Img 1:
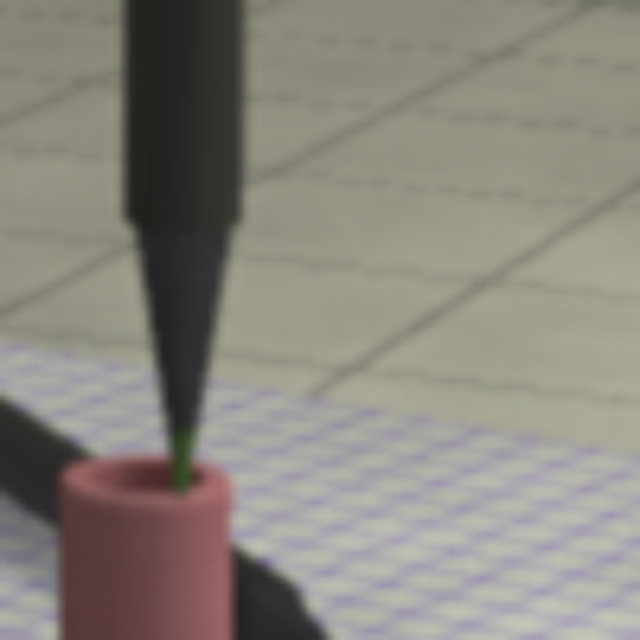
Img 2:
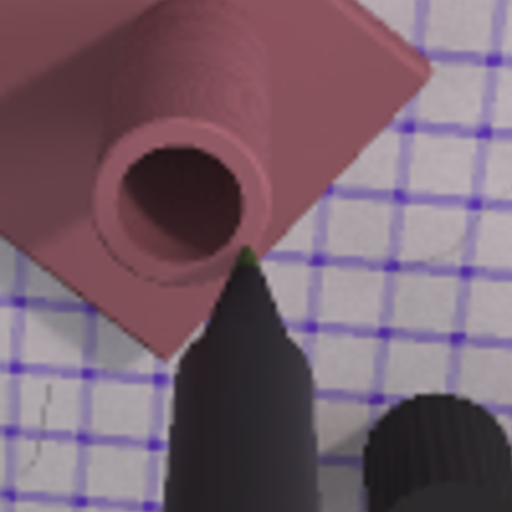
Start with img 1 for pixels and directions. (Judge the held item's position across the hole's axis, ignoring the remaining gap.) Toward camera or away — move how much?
7 mm away from the camera.

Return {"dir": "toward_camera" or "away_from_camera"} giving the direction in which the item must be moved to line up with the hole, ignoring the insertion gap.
{"dir": "away_from_camera"}

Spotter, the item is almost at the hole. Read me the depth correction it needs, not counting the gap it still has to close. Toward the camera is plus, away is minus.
-7 mm

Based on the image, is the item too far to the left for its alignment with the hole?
No

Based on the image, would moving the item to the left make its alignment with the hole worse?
No
